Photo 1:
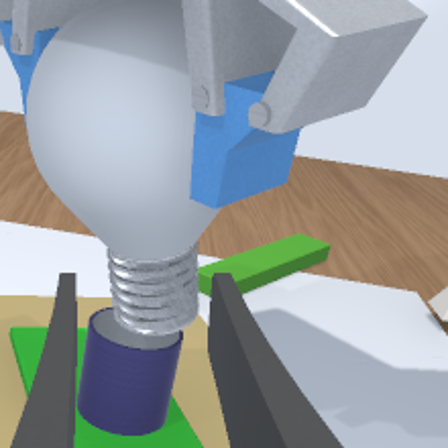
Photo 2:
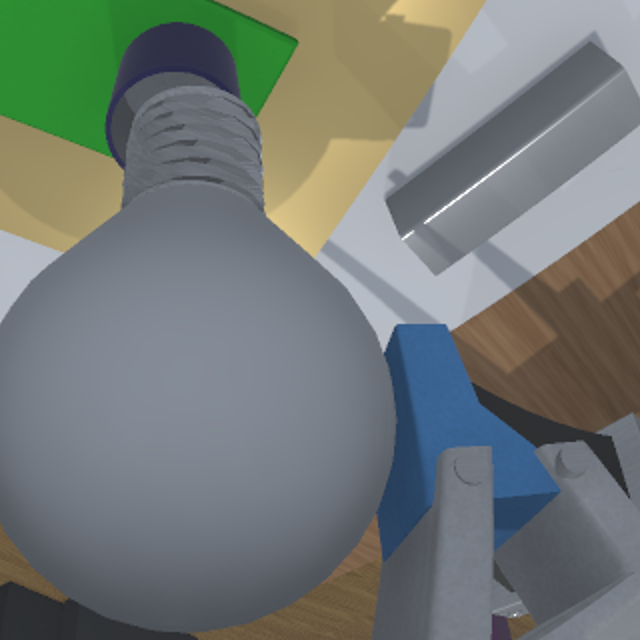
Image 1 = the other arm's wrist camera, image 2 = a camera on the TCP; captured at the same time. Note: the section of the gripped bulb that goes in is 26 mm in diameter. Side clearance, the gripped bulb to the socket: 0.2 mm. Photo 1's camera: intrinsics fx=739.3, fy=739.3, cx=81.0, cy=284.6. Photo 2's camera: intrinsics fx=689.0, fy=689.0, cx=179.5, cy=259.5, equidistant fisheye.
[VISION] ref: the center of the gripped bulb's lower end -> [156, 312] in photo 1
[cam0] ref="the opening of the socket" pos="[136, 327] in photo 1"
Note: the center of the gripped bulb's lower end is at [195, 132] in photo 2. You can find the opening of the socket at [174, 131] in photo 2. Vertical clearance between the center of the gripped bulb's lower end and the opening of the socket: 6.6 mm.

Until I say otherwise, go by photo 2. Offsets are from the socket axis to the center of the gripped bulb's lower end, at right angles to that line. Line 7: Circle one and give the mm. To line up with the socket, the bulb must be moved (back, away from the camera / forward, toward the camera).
Back, away from the camera, 3.0 mm
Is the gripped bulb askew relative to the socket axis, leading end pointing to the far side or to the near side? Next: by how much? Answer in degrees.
Near side, 16 degrees
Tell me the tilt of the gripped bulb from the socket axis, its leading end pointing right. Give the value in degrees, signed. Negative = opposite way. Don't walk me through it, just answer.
1
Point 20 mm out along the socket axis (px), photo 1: [146, 266]
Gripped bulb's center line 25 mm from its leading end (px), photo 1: [151, 238]
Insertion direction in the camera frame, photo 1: [-0.13, 0.91, 0.40]
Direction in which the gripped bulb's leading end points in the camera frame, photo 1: [0.11, 0.84, 0.53]
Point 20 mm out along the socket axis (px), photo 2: [172, 180]
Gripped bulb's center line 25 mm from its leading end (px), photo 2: [192, 231]
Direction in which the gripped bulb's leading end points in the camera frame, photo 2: [0.04, -0.80, 0.60]
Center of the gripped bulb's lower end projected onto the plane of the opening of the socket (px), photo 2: [195, 118]
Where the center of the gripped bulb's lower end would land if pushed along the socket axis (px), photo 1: [152, 331]
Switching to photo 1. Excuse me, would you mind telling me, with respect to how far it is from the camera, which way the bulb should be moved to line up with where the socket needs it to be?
Farther from the camera
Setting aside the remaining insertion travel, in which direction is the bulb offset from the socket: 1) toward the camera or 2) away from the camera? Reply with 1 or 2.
1
